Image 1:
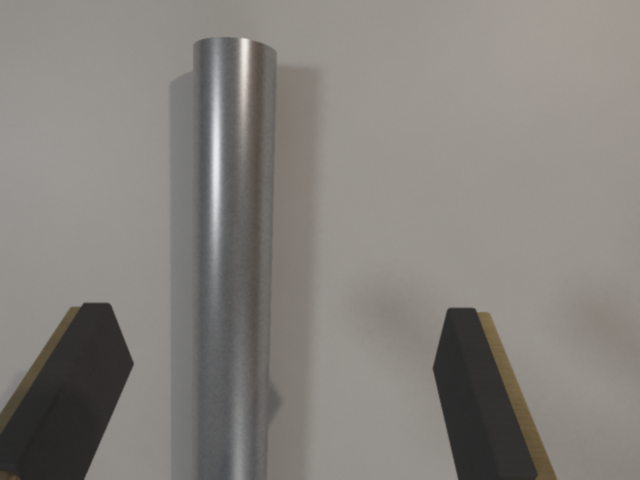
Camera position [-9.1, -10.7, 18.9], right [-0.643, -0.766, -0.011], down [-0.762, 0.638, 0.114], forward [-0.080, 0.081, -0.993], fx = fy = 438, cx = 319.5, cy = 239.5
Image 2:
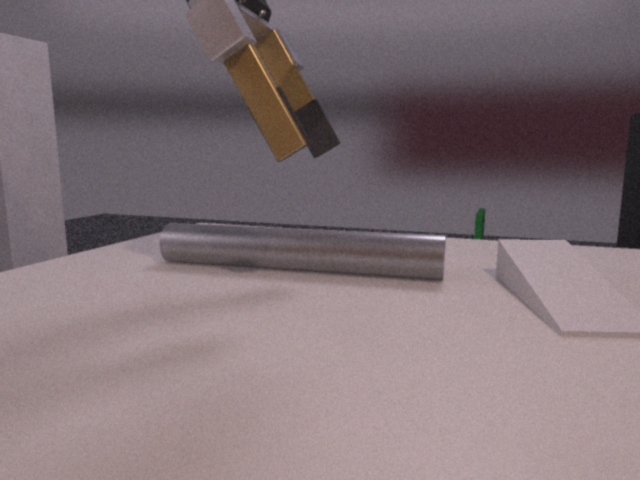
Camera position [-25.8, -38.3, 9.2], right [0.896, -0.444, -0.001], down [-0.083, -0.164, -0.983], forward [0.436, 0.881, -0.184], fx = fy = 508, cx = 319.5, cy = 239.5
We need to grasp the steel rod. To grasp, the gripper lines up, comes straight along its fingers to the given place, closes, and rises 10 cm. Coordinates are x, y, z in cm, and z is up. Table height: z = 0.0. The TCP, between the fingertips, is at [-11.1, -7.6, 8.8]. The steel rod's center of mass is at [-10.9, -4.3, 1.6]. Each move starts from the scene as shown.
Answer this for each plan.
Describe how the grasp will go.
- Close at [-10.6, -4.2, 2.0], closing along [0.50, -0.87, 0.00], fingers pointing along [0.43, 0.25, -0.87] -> A finger hits the steel rod on the way in.
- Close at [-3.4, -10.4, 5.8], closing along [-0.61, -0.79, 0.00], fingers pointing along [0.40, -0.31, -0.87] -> The fingers miss it, and close on air.
